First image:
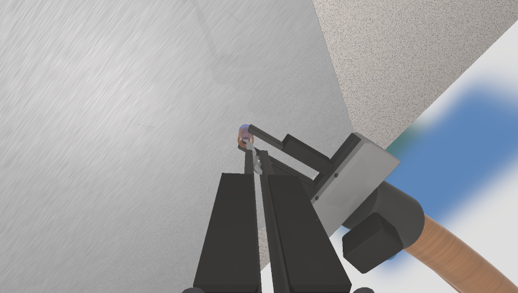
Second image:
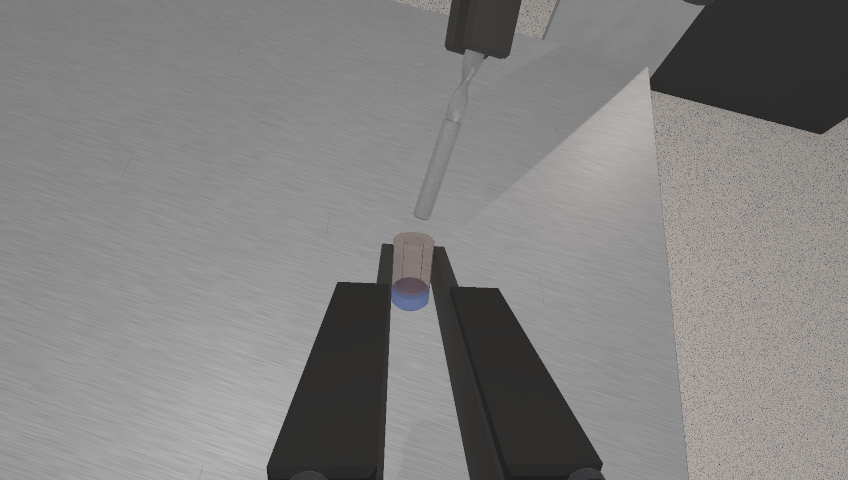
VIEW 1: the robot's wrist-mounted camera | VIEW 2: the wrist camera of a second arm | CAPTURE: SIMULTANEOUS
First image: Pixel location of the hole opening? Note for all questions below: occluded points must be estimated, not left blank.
[245, 140]
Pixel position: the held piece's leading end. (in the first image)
[249, 145]
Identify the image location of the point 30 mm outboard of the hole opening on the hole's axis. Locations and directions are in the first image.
[245, 153]
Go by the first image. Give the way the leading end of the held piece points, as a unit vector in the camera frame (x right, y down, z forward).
[-0.11, -0.19, 0.98]
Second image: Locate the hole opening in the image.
[414, 239]
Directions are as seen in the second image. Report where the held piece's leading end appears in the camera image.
[420, 217]
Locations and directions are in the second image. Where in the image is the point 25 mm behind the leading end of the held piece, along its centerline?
[441, 153]
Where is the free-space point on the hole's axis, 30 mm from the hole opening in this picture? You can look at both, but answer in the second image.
[419, 165]
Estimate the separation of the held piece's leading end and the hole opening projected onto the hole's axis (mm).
10.8 mm
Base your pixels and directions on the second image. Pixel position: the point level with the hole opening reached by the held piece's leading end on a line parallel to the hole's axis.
[418, 242]
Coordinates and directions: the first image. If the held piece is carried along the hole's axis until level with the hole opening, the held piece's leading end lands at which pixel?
[249, 140]
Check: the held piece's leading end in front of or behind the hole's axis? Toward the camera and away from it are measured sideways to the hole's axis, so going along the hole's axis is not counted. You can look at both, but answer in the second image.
In front
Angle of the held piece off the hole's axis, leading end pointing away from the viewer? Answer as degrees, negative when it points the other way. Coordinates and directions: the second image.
-4
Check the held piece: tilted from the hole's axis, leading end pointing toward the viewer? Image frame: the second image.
Yes
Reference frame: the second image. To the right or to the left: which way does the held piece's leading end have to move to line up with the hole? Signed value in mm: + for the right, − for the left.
-2.0
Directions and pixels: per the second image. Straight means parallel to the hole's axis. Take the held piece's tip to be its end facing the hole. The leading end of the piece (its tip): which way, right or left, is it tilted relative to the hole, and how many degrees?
Left, 13°
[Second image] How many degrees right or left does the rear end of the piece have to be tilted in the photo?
13° left.
